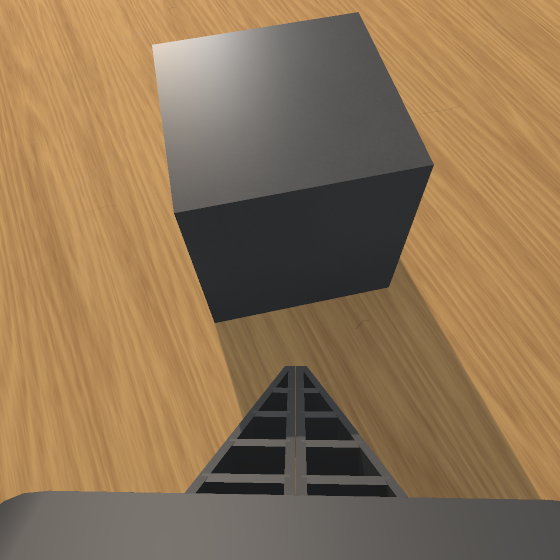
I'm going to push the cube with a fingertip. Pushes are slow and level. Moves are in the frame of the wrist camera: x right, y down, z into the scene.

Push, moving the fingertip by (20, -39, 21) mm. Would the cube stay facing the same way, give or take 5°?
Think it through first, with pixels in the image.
The push goes from (295, 376) to (353, 246).
In the image, it goes mostly up.
The center of mass is at (281, 177). Projected to the push's height, it's at (283, 212).
The push's line passes right of the center of mass.
Pushing up, right of the center of mass, turns it counterclockwise.
Answer: No.

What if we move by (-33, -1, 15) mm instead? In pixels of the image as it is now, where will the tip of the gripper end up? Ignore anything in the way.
(193, 364)

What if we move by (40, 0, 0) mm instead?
(432, 376)
